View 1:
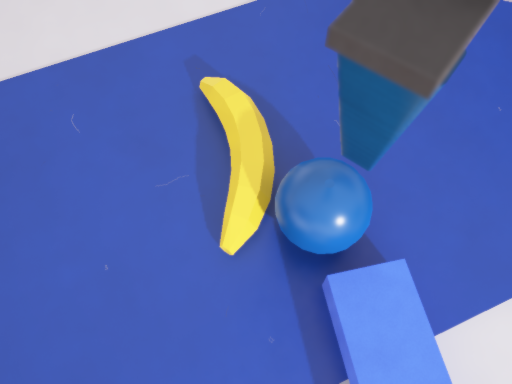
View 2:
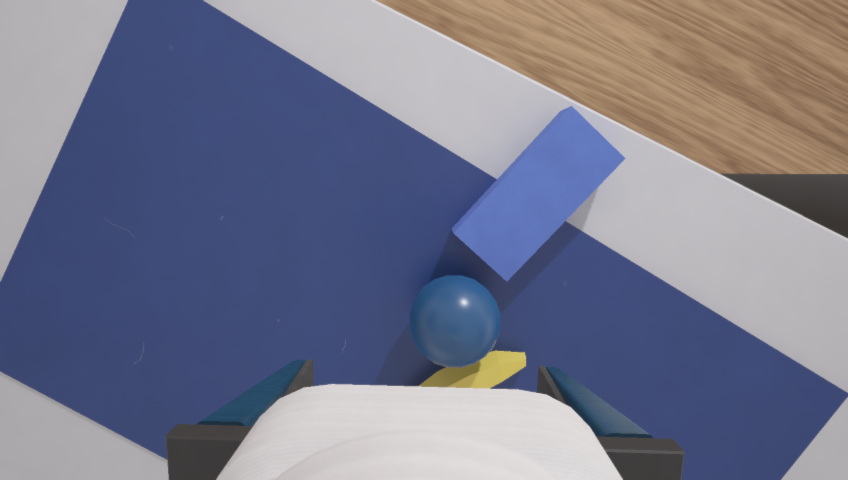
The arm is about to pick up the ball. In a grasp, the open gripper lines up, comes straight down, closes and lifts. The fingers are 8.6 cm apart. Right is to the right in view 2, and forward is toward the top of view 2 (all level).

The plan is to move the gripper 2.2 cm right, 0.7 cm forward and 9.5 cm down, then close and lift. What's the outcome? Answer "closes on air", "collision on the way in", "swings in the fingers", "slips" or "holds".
slips

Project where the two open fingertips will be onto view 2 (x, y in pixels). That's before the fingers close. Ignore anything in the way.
[392, 290] and [536, 294]
